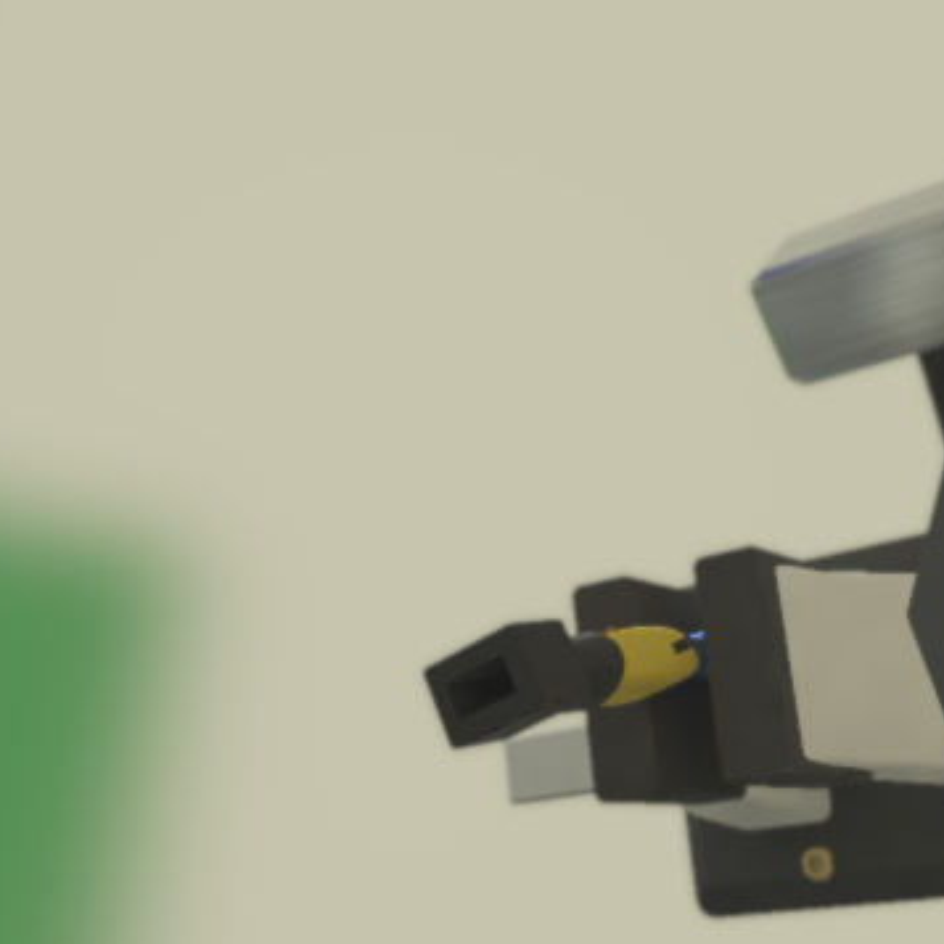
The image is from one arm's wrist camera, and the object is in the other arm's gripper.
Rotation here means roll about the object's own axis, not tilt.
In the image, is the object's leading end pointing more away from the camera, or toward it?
toward

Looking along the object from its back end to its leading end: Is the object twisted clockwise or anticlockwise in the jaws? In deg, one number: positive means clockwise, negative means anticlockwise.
13
